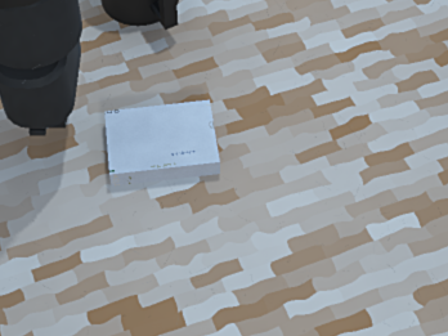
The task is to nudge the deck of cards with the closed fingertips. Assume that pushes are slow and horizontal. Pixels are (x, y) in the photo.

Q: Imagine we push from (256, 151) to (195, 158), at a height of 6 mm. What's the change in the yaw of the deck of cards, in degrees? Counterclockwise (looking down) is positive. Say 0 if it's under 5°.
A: -14

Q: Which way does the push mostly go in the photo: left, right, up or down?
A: left
